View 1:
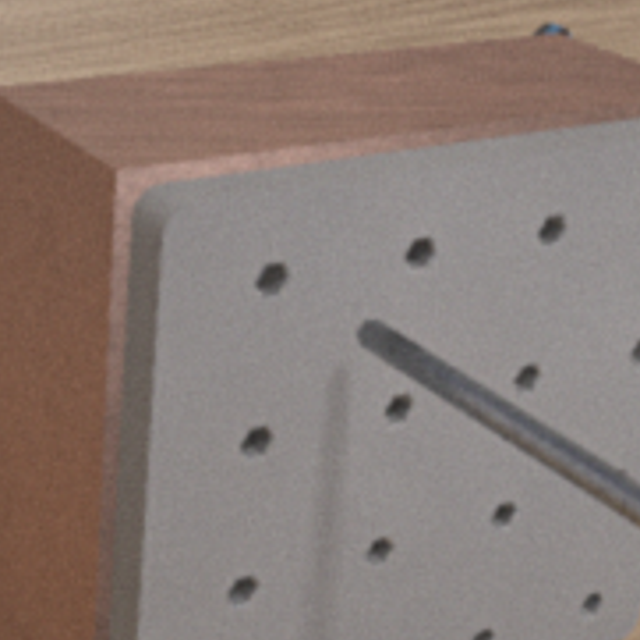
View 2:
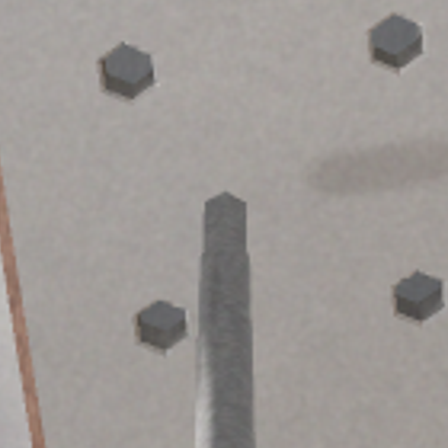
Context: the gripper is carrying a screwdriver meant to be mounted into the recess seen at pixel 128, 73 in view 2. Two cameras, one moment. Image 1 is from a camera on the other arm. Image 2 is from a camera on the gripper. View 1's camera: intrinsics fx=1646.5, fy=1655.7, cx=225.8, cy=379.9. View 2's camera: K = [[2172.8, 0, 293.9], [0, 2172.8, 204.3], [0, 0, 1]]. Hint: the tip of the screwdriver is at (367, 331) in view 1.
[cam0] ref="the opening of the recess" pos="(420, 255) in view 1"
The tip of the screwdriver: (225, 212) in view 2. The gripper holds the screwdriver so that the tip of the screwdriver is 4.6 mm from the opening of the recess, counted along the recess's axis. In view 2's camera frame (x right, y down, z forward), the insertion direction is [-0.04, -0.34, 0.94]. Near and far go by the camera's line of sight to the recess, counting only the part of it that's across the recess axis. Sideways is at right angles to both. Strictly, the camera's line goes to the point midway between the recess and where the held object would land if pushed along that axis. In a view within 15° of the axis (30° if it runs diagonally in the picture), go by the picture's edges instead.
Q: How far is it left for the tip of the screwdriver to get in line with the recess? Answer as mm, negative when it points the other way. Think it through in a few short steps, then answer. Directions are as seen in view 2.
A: Tip at (225, 212), recess at (128, 73)
Gap along the axis ≈ 4.6 mm
Pushed straight in, it lands at (224, 192)
Its miss has a component of 99.5 px right
Scale that way ≈ 12.89 px/mm
Offset = 99.5 / 12.89 = 7.7 mm
Final answer: 7.7

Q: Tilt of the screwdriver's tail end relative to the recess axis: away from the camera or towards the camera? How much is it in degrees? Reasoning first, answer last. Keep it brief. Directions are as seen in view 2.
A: Tip at (225, 212)
30 mm back along its center line: (225, 383)
If it were straight, that would be at (230, 376)
The difference has a component of 7.2 px away from the camera
At about 14.31 px/mm, that's 7.2 / 14.31 = 0.5 mm
Its tail end leans asin(0.5 / 30) = 1° that way, so its tip points towards the camera
Final answer: away, 1°

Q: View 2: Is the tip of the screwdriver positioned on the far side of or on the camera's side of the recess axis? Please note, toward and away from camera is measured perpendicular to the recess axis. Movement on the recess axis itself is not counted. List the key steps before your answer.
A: View 2: tip at (225, 212), recess at (128, 73)
View 1: tip at (367, 331), recess at (420, 255)
Let g be the gap along the axis, d the offset away from view 2's camera, and s the offset to the right in view 2
s ≈ 7.7 mm
In view 2 it looks 9.8 mm out along the axis: 0.29 g + 0.95 d - 0.08 s = 9.8
In view 1 it looks -1.0 mm out along the axis: 0.71 g - 0.65 d + 0.26 s = -1.0
Solving: g = 4.5 mm, d = 9.6 mm
Final answer: far side
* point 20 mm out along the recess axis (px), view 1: (532, 318)
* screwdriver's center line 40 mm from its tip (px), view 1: (607, 484)
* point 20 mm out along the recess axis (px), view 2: (119, 157)
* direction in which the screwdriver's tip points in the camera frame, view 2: [-0.03, -0.36, 0.93]
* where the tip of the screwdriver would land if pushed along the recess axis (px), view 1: (344, 316)

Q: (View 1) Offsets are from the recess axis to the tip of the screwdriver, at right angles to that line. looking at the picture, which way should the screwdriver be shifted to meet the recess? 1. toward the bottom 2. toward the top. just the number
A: 2

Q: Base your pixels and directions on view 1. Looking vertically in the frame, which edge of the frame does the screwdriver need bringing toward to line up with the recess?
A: The top edge
